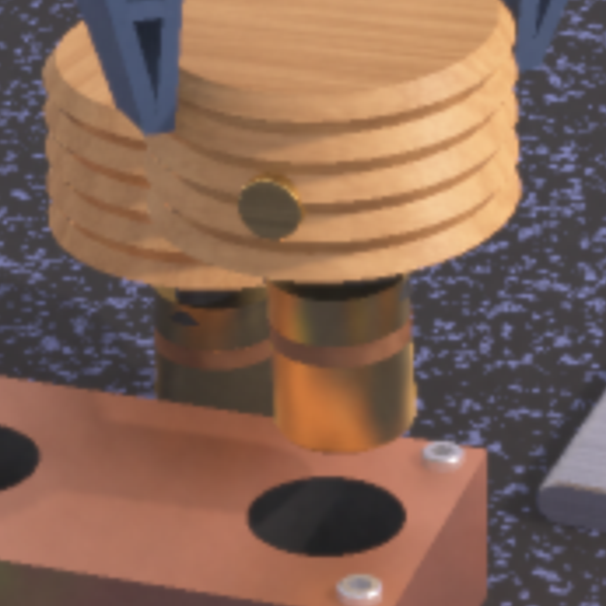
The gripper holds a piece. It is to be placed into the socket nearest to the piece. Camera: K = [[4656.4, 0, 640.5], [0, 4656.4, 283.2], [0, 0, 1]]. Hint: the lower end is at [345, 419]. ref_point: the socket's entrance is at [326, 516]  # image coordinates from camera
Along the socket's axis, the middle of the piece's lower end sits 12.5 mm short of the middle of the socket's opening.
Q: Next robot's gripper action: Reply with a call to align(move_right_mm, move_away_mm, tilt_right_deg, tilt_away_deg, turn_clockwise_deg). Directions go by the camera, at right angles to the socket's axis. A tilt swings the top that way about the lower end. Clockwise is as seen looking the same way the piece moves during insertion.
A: align(-2.9, -6.6, 2, 1, 0)
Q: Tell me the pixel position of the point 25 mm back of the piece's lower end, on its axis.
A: [337, 271]
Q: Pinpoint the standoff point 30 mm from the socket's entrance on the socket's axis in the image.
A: [325, 336]
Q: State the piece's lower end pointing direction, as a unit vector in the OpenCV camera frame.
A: [0.01, 0.88, 0.48]
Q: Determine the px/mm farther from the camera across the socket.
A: 3.4
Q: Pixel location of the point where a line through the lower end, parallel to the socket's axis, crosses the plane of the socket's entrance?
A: [345, 493]
